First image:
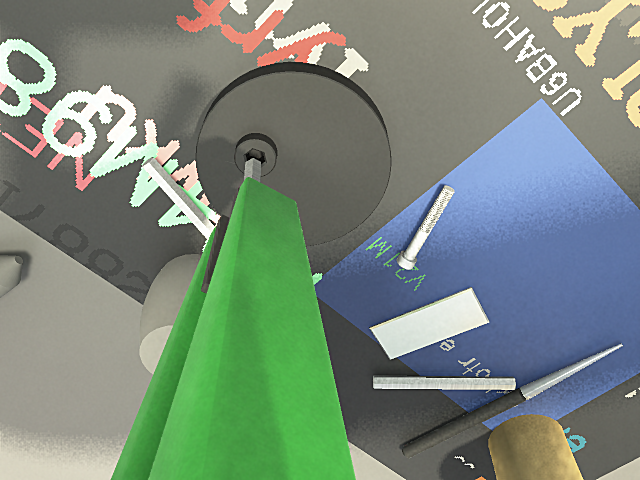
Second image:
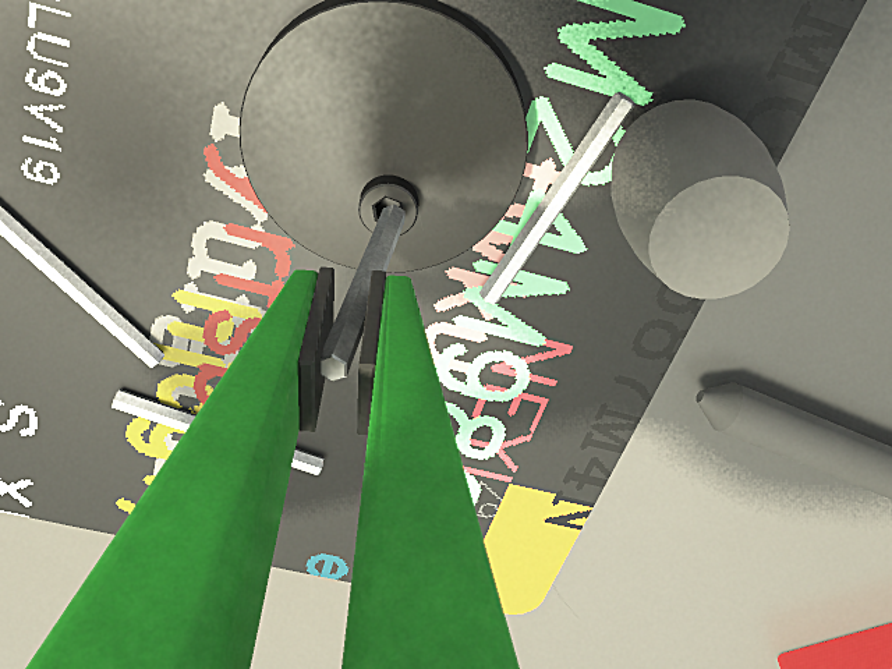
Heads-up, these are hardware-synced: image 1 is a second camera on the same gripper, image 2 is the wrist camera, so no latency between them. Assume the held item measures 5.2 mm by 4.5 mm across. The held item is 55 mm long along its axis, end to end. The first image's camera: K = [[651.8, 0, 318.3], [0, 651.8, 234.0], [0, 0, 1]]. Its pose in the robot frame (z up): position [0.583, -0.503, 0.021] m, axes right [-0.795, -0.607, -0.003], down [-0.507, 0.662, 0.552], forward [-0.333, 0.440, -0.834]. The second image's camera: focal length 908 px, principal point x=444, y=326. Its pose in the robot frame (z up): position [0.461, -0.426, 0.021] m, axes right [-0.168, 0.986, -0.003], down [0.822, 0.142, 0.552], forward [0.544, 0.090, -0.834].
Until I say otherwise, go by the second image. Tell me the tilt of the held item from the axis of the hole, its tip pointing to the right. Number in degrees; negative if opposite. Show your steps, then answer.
Tip at x=394, y=214
50 mm back along its center line: x=339, y=350
If it were straight, that would be at x=378, y=355
The difference has a component of 39.6 px to the left
At about 6.32 px/mm, that's 39.6 / 6.32 = 6.3 mm
Its rear end leans asin(6.3 / 50) = 7° that way, so its tip points to the right
Answer: 7
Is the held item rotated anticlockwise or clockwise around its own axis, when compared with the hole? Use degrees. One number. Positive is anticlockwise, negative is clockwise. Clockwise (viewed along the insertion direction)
-11
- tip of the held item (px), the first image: x=253, y=165
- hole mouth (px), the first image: x=255, y=159
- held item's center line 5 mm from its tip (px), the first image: x=253, y=172
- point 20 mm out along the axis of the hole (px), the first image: x=248, y=193
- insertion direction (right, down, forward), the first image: [0.00, -0.55, 0.83]
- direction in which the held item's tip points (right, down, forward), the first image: [-0.07, -0.46, 0.88]
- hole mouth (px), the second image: x=388, y=211
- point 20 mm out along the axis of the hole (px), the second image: x=382, y=259
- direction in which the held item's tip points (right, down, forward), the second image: [0.13, -0.53, 0.84]
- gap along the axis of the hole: 1.7 mm
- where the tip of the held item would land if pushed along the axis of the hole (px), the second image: x=394, y=211
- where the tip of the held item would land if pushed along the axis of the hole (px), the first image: x=253, y=163
